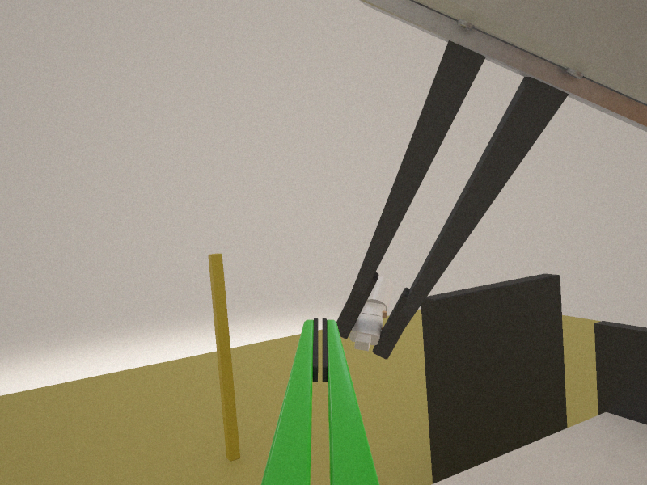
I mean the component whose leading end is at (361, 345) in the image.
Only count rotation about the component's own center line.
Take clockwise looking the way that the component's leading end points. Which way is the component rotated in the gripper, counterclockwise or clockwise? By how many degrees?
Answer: 19° clockwise
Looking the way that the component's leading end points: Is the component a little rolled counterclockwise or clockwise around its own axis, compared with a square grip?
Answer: clockwise
